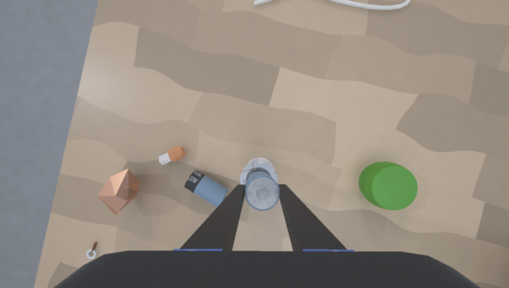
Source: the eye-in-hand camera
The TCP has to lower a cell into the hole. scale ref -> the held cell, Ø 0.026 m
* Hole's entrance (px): [258, 180]
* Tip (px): [258, 183]
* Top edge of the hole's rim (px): [258, 167]
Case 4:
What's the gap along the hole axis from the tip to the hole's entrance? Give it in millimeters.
Unclear from nearly end-on: roughly 12 to 35 mm. A look from the side would help.
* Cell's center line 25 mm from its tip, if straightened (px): [258, 189]
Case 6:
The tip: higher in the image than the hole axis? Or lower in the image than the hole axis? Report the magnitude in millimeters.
0.0 mm
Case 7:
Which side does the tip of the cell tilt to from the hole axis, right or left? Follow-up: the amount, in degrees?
4° left
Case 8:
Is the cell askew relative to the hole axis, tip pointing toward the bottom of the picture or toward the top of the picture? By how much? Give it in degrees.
3° down
